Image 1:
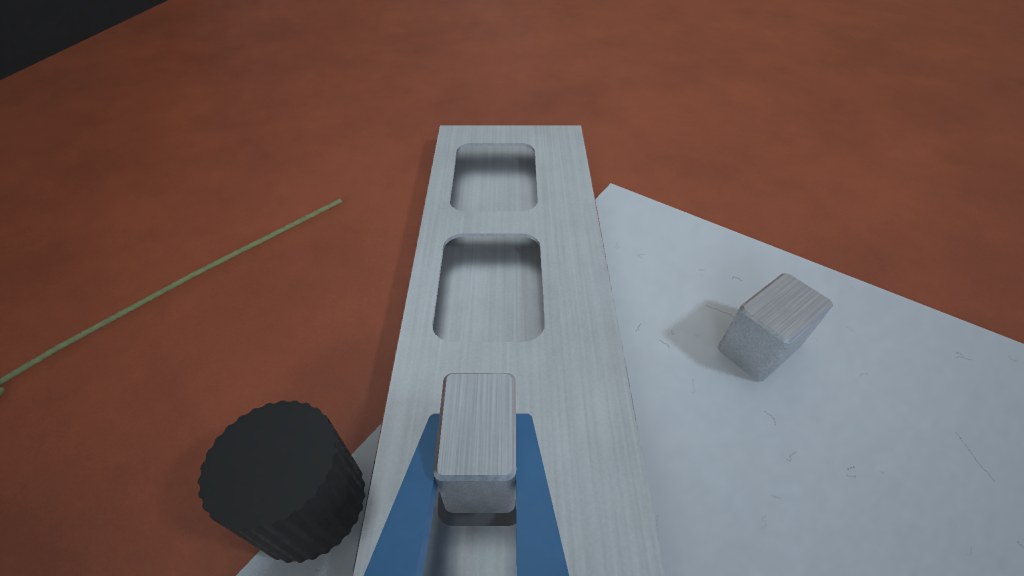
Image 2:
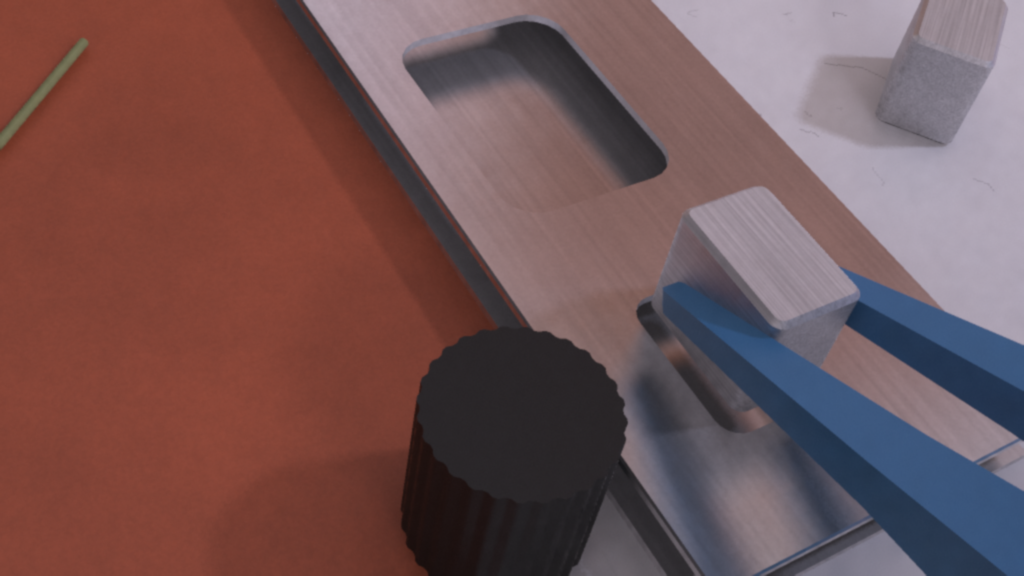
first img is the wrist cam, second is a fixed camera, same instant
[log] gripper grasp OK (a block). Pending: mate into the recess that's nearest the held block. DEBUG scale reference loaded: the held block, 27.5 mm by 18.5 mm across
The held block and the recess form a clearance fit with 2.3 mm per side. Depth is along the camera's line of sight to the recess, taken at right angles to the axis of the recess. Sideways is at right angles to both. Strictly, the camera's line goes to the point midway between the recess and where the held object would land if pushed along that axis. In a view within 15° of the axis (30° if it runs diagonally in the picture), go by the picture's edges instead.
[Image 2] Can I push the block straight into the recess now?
Yes. It's lined up and straight, so guide it straight in.
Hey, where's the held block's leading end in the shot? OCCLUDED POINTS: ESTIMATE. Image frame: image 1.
[481, 460]
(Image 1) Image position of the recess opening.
[482, 464]
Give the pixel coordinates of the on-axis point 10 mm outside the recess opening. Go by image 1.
[481, 449]
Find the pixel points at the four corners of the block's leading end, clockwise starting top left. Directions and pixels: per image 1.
[455, 417], [511, 417], [511, 510], [447, 510]
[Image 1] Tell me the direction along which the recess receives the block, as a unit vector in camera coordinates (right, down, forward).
[0.00, 0.66, 0.75]
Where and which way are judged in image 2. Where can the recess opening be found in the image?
[728, 349]
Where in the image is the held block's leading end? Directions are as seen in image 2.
[730, 341]
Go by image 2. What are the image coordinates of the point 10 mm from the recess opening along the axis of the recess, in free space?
[744, 313]
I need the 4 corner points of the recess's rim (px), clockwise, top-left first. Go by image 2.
[626, 304], [726, 267], [833, 394], [730, 441]
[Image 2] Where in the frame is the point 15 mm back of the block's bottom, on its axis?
[755, 287]
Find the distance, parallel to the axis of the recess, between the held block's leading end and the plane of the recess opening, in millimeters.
2.0 mm
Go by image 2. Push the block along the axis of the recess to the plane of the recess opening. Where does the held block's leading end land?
[727, 348]
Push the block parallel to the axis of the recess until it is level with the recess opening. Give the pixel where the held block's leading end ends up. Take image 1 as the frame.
[482, 463]
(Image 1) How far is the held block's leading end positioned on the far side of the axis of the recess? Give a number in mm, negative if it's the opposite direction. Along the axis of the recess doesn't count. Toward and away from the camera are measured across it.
0.1
